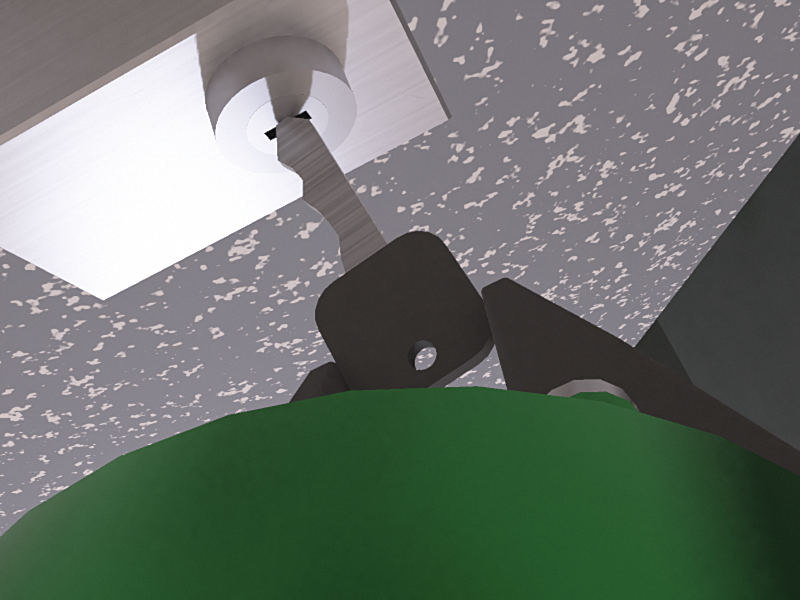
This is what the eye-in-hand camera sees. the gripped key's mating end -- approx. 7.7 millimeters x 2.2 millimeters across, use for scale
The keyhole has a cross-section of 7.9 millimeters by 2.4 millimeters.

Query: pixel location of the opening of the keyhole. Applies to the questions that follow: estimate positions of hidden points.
(287, 125)
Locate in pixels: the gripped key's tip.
(284, 124)
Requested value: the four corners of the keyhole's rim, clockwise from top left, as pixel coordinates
(263, 132), (305, 109), (312, 118), (270, 140)
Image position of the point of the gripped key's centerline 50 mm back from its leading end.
(433, 371)
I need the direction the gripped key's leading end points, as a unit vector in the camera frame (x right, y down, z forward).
[-0.46, -0.76, 0.47]
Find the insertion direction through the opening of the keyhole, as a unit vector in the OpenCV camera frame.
[-0.33, -0.84, 0.44]
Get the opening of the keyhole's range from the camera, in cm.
13.1 cm
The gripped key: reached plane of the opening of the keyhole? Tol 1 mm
yes
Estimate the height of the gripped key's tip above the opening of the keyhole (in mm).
0 mm
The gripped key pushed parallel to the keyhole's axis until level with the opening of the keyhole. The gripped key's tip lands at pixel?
(284, 123)
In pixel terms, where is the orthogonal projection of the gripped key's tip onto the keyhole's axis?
(288, 127)
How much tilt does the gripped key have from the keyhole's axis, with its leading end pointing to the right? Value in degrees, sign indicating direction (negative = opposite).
-9
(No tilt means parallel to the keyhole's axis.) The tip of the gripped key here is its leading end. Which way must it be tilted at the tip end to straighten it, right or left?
right
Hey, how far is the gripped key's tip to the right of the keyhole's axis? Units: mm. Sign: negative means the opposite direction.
0
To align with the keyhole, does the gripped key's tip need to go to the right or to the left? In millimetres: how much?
0 mm
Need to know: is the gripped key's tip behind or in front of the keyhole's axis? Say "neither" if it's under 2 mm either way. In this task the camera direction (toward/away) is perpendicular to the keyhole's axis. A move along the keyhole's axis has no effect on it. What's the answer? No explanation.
neither
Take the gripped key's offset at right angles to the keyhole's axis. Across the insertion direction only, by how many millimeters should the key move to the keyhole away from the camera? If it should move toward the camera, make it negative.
+1 mm
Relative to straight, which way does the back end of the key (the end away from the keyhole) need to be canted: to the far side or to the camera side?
Far side
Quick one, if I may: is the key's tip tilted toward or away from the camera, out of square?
Away
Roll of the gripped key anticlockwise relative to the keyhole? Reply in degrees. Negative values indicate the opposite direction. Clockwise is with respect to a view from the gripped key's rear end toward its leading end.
0
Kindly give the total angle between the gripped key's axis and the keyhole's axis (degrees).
9°
